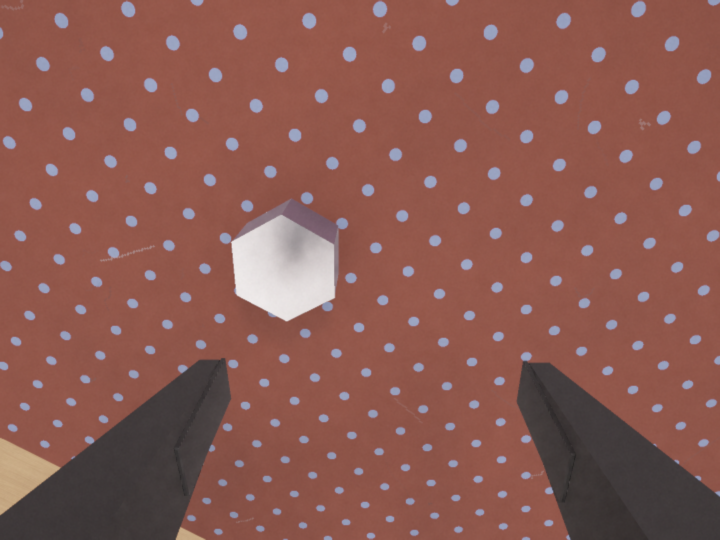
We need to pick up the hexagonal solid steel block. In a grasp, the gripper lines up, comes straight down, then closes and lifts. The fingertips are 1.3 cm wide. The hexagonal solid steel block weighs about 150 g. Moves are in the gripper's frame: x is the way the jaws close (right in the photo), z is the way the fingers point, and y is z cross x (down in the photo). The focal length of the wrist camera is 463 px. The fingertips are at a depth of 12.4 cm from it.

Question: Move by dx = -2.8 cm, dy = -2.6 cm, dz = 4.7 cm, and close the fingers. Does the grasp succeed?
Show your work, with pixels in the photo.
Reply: Open fingertips: (177, 230) and (405, 231)
Their height above the table: 1.2 cm
Way in: clear.
The fingers overlap it by 0.8 cm from their tips.
Width at the pads: 3.3 cm
Once gripped, the pads press on it head-on.
Weight: about 150 g
Center of mass: (289, 259), 1.1 cm horizontally from the middle of where it's gripped
The pads can hold that.
Answer: Yes
